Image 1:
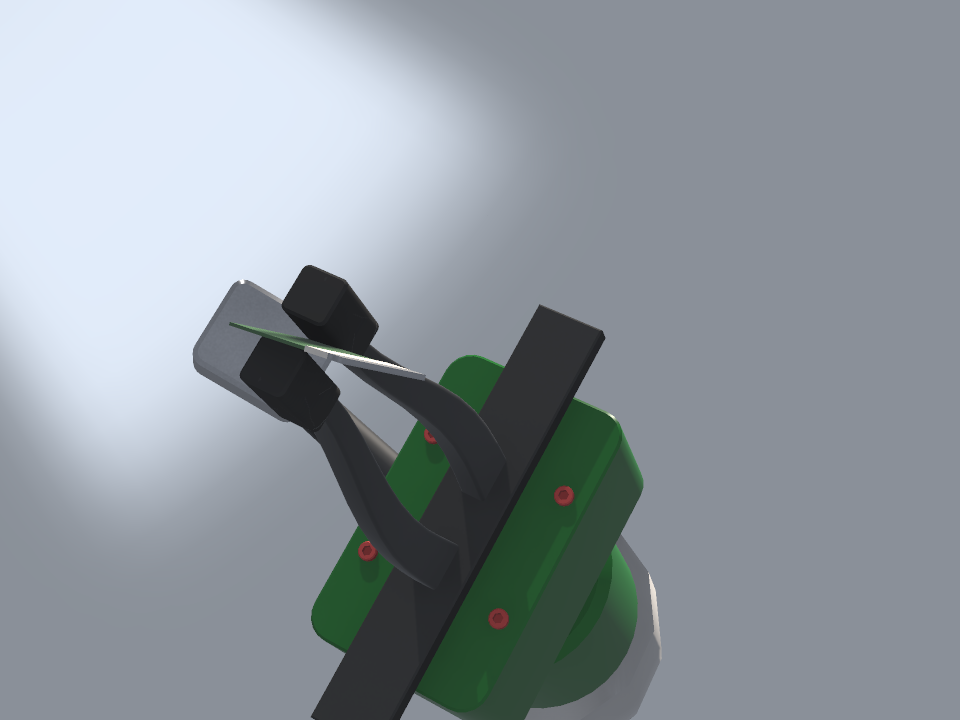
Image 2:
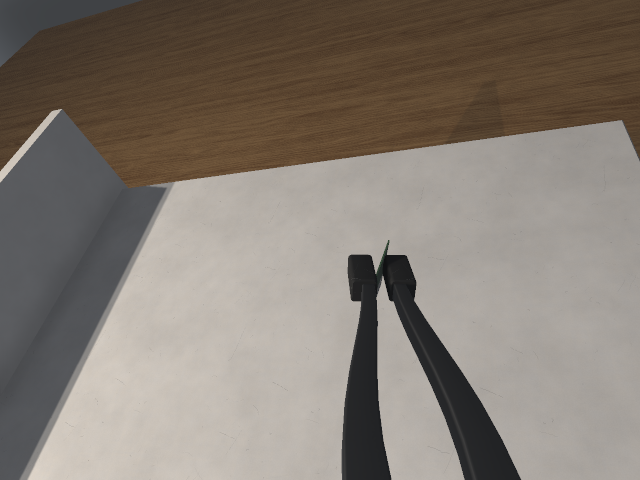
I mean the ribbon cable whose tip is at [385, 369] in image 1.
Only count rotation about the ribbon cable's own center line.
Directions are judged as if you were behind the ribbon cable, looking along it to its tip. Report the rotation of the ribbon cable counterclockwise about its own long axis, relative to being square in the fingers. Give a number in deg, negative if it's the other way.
-21

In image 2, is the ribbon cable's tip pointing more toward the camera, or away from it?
Away
